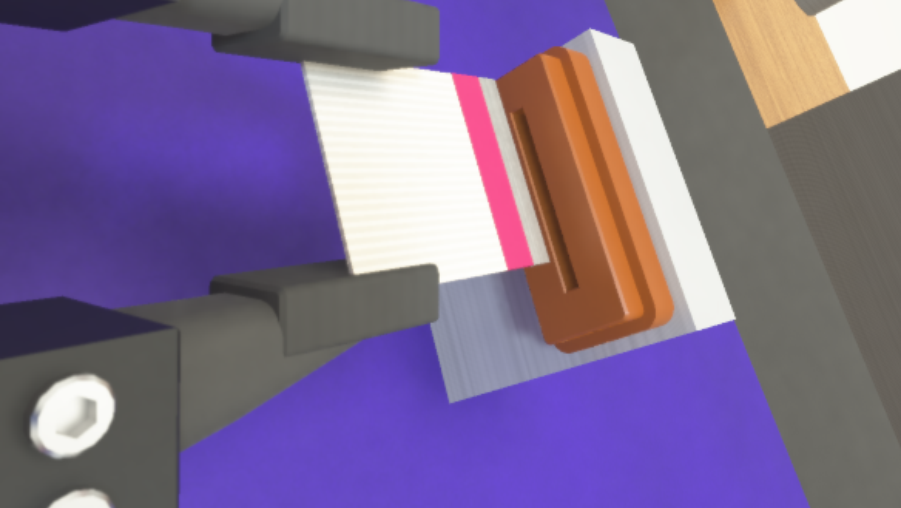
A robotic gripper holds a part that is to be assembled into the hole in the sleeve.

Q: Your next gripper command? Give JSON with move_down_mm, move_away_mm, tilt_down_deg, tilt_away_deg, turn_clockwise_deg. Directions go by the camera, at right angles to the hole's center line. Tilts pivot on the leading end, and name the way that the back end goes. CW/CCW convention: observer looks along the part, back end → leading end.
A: {"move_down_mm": 4.1, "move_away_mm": 0.6, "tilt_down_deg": -3, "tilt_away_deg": 1, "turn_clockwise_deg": -2}

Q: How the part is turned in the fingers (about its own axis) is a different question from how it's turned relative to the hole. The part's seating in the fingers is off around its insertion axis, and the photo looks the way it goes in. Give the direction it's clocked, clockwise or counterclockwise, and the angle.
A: counterclockwise, 21°

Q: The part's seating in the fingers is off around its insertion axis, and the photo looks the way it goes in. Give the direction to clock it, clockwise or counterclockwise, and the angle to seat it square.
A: clockwise, 21°
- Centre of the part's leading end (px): (518, 169)
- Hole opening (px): (542, 196)
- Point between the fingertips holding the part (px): (402, 164)
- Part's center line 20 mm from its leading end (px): (427, 169)
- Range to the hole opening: 11.7 cm

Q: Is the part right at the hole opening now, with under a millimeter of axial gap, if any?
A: No
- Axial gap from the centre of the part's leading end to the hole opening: 7 mm
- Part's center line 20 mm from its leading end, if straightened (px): (424, 162)
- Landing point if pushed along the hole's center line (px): (546, 171)
